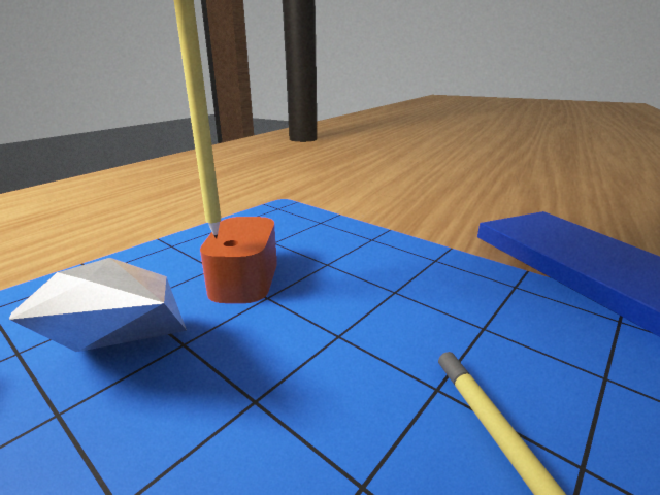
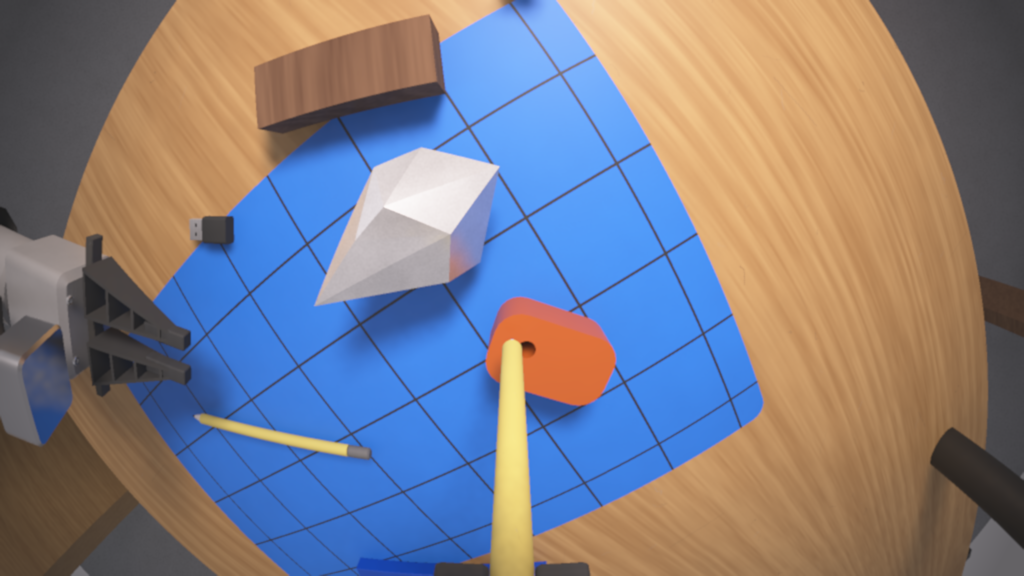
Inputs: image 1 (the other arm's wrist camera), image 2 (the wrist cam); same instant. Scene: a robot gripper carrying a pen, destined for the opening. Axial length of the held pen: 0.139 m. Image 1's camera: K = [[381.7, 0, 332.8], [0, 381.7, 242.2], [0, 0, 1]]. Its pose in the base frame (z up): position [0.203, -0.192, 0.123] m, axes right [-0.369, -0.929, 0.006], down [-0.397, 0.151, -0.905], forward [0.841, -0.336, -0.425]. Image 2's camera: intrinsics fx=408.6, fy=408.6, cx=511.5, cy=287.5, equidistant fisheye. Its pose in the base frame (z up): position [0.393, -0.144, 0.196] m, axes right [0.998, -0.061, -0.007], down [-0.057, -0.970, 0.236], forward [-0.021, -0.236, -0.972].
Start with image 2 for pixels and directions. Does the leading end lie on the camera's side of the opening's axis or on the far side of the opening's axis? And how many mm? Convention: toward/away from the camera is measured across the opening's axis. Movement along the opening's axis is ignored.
Camera's side, 7.2 mm
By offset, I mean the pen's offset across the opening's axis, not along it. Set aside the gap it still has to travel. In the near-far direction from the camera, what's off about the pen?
It's too near the camera.
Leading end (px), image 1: (216, 238)
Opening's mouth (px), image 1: (230, 243)
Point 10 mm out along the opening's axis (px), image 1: (228, 226)
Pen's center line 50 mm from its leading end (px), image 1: (202, 137)
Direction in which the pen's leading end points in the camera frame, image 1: [0.00, 0.91, 0.42]
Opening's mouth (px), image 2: (526, 349)
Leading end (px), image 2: (512, 339)
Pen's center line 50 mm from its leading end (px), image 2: (512, 401)
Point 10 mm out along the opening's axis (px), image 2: (527, 359)
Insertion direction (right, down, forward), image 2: [0.01, -0.24, 0.97]
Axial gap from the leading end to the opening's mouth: 6.4 mm
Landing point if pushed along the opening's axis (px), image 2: (512, 334)
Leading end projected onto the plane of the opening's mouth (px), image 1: (217, 250)
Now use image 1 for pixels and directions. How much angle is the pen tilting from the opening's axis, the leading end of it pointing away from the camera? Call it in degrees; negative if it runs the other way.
0
